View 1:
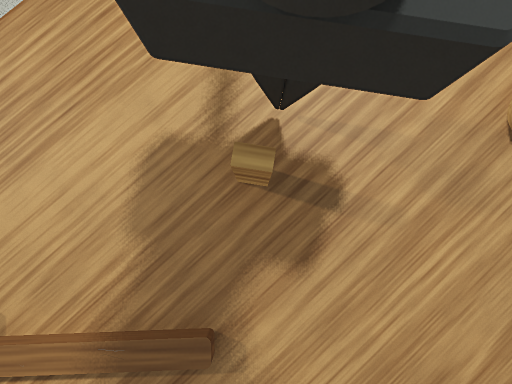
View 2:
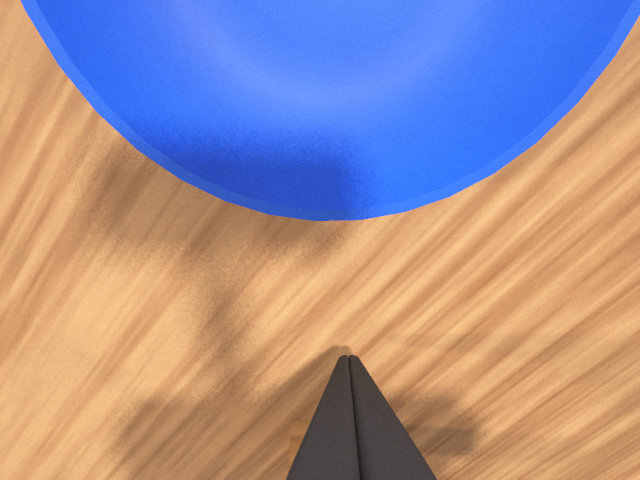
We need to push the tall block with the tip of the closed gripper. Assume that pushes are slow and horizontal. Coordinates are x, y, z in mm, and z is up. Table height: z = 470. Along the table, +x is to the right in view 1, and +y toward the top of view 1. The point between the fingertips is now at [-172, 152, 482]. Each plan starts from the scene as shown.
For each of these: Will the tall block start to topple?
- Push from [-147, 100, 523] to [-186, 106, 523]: Yes.
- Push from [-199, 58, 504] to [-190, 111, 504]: Yes.
